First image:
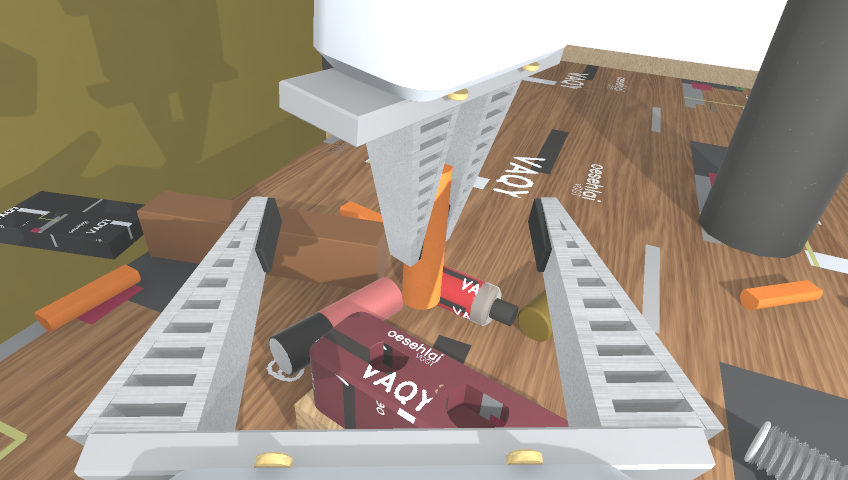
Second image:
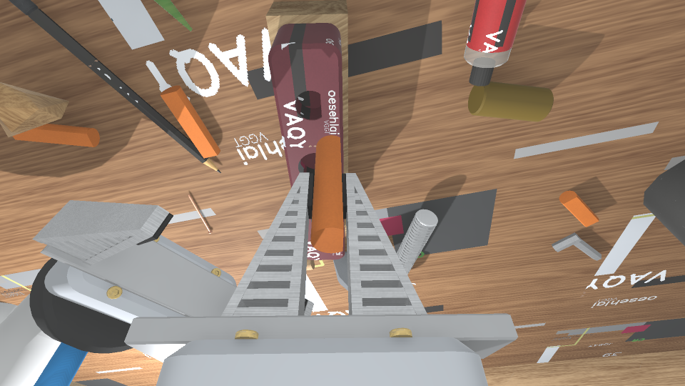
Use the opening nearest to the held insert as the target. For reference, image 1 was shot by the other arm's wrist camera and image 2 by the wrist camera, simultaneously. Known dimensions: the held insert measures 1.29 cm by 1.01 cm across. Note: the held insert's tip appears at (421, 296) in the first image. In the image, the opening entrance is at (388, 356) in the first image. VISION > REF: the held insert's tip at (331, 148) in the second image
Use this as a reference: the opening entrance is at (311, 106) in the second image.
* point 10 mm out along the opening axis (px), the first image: (388, 335)
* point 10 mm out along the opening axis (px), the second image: (309, 117)
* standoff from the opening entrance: 25 mm
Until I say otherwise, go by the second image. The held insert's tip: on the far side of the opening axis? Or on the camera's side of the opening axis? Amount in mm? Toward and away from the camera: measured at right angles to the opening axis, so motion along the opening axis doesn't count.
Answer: far side, 5 mm
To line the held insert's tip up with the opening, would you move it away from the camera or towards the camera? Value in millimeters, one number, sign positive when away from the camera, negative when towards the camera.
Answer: -5
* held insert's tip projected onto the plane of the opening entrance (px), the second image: (331, 117)
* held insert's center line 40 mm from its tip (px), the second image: (331, 219)
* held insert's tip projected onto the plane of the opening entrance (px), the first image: (417, 349)
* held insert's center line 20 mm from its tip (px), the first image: (424, 248)
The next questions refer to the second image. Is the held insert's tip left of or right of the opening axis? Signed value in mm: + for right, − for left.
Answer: 10
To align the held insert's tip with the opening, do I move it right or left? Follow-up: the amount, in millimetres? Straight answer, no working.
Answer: left, 10 mm
